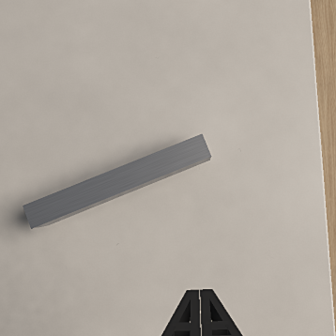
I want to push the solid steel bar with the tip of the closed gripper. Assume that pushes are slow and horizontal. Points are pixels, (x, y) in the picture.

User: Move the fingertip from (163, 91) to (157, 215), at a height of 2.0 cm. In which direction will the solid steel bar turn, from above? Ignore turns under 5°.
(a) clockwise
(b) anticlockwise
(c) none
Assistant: a
